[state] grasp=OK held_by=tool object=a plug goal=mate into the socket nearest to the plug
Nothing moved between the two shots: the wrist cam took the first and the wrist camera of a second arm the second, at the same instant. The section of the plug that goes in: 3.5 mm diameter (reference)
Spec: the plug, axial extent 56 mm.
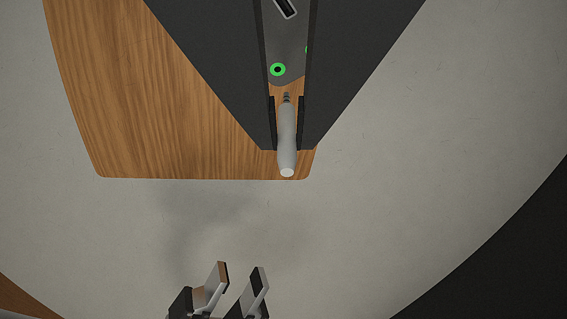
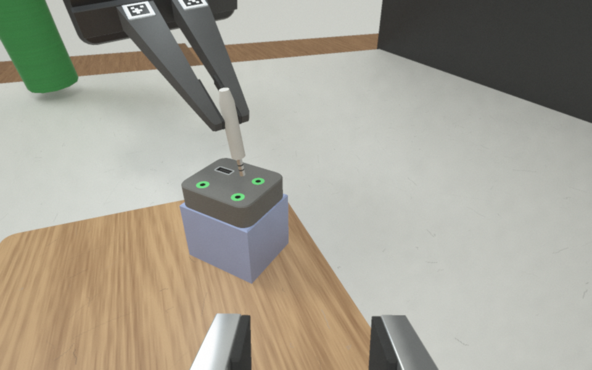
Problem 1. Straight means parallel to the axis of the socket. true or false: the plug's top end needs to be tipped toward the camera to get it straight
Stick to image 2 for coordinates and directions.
false
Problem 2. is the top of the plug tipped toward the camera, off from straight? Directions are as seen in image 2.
yes
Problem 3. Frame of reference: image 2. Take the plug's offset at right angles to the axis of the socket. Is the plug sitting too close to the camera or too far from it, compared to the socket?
Too close
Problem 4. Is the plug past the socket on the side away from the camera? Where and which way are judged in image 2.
No
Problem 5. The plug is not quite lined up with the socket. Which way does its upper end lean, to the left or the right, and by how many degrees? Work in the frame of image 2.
To the left, 6°
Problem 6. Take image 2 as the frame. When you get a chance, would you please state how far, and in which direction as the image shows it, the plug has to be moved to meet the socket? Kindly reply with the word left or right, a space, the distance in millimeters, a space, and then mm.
left 4.4 mm
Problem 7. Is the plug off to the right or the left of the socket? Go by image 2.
It's off to the right.
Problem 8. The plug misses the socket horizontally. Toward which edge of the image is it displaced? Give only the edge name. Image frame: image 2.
right
